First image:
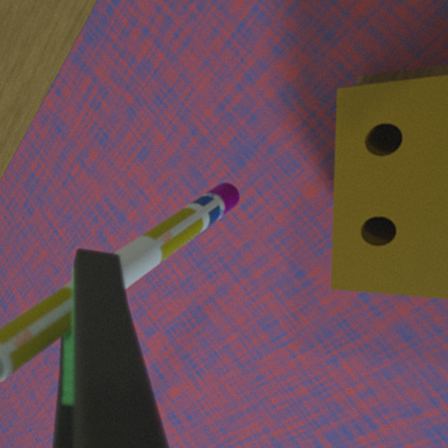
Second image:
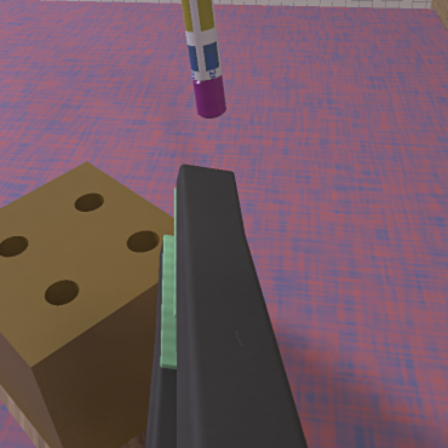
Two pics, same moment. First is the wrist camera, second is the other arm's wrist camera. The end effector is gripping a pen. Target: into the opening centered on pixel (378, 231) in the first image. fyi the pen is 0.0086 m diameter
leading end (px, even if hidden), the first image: x=227, y=195
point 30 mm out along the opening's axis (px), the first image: x=360, y=258
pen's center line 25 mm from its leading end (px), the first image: x=190, y=221
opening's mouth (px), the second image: x=89, y=202
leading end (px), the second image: x=212, y=114
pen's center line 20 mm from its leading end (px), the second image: x=203, y=48
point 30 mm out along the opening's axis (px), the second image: x=66, y=116
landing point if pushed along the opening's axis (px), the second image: x=217, y=162
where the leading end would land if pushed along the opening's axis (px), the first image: x=245, y=185
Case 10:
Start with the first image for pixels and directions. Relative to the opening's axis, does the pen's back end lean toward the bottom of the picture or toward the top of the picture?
down
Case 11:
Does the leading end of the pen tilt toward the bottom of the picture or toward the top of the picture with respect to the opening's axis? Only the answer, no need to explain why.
up
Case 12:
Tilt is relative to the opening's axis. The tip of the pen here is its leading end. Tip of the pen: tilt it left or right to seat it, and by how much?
Left by 3°
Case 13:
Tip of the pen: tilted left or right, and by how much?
Right by 3°
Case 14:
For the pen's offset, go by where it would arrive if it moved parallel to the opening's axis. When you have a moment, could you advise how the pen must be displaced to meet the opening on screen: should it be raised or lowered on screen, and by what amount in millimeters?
Lowered, 8.4 mm
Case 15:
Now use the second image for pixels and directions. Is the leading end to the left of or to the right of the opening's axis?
right
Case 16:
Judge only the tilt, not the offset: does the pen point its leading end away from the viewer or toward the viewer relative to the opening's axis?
toward
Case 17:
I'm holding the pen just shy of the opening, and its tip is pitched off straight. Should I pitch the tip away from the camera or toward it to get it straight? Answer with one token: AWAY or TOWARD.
AWAY
